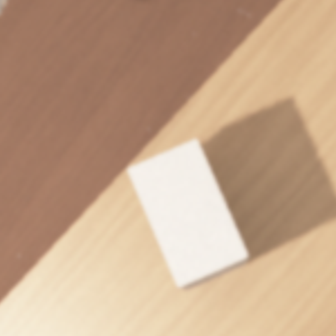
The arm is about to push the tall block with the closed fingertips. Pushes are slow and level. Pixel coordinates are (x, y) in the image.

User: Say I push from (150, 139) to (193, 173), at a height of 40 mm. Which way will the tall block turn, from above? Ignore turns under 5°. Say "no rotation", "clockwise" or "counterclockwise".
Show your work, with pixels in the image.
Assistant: In the image, it goes mostly right.
The center of mass is at (191, 220).
The push's line passes above the center of mass.
Pushing right, above the center of mass, turns it clockwise.
Answer: clockwise
